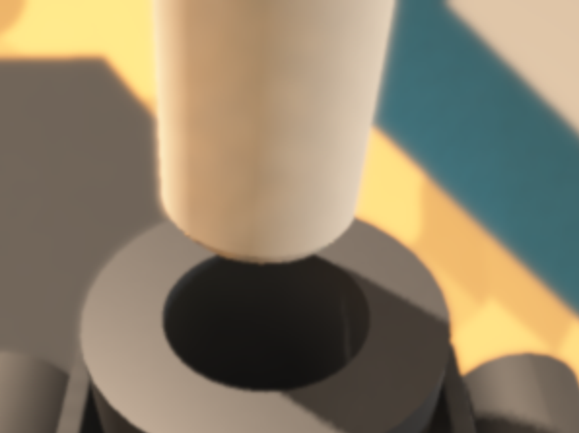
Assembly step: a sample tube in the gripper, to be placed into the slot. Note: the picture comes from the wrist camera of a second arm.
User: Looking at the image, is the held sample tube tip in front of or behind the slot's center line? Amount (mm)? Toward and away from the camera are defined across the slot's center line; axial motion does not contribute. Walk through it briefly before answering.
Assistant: Tip at (258, 206), slot at (266, 313)
Gap along the axis ≈ 7.5 mm
Pushed straight in, it lands at (259, 287)
Its miss has a component of 25.7 px away from the viewer
Scale that way ≈ 8.92 px/mm
Offset = 25.7 / 8.92 = 2.9 mm
Final answer: 2.9 mm behind
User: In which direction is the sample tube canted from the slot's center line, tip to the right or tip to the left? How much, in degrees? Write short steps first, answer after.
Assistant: Tip at (258, 206)
10 mm back along its center line: (268, 63)
If it were straight, that would be at (257, 65)
The difference has a component of 10.9 px to the right
At about 16.6 px/mm, that's 10.9 / 16.6 = 0.7 mm
Its rear end leans asin(0.7 / 10) = 4° that way, so its tip points to the left
Final answer: 4° left
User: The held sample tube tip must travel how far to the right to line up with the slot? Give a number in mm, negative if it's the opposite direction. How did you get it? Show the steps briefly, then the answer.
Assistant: Tip at (258, 206), slot at (266, 313)
Gap along the axis ≈ 7.5 mm
Pushed straight in, it lands at (259, 287)
Its miss has a component of 6.4 px to the left
Scale that way ≈ 12.88 px/mm
Offset = 6.4 / 12.88 = 0.5 mm
Final answer: +0.5
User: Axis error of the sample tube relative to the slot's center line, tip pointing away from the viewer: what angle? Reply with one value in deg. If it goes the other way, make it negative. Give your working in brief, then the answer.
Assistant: Tip at (258, 206)
10 mm back along its center line: (268, 63)
If it were straight, that would be at (257, 65)
The difference has a component of 1.9 px away from the viewer
At about 8.56 px/mm, that's 1.9 / 8.56 = 0.2 mm
Its rear end leans asin(0.2 / 10) = 1° that way, so its tip points toward the viewer
Final answer: -1
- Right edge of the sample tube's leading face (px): (344, 211)
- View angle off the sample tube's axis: 55°
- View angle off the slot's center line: 46°
